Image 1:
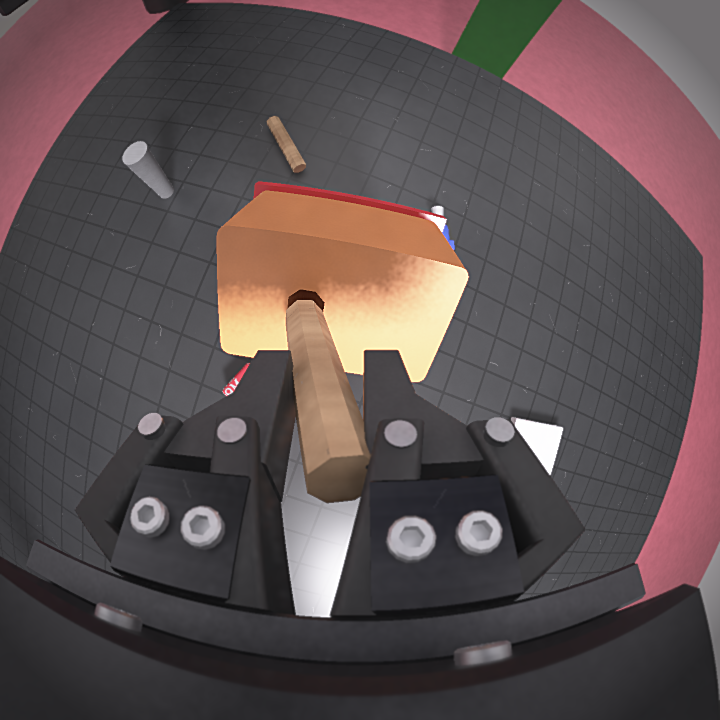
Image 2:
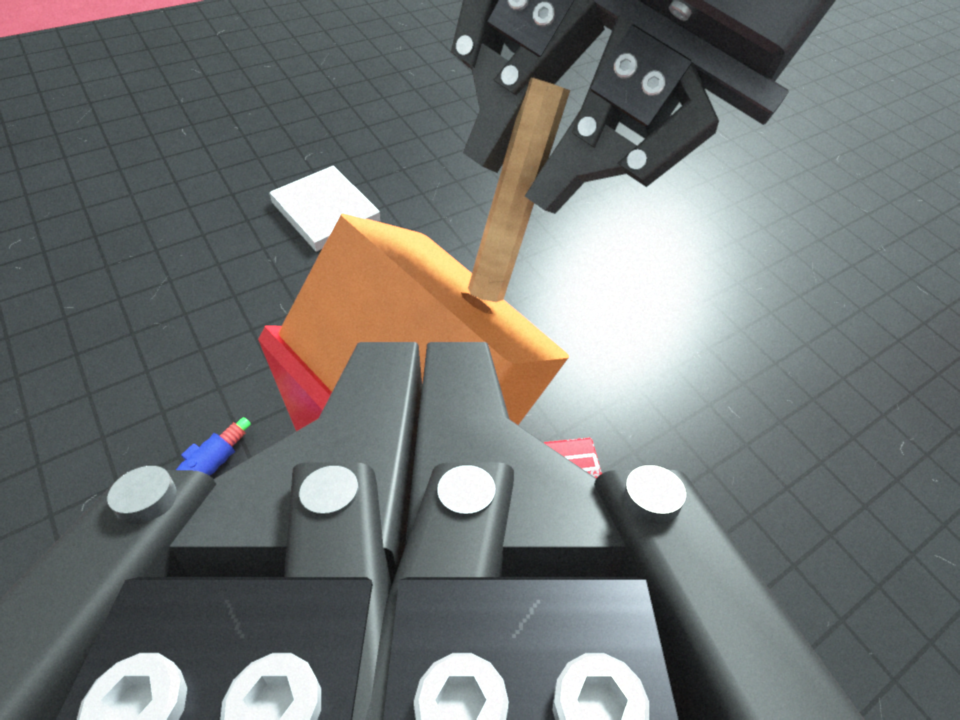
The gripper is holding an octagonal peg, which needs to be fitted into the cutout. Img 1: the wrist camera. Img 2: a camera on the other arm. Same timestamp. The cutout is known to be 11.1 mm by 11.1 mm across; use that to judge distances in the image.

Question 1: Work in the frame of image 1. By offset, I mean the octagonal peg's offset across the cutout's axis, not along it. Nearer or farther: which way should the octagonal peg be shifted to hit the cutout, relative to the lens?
Nearer
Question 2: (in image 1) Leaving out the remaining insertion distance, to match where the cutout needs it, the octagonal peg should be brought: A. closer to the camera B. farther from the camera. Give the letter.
A
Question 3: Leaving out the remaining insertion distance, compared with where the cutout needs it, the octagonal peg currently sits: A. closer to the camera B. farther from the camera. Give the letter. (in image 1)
B
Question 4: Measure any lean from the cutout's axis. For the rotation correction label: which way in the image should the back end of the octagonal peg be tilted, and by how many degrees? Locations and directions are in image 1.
Left, 10.1°
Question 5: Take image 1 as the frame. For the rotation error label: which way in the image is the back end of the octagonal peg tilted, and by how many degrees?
Right, 10.1°
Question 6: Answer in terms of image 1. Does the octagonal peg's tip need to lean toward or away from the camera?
It needs to lean toward the camera.
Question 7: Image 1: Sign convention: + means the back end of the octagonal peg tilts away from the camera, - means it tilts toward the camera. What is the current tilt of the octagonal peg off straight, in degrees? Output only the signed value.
-13.5
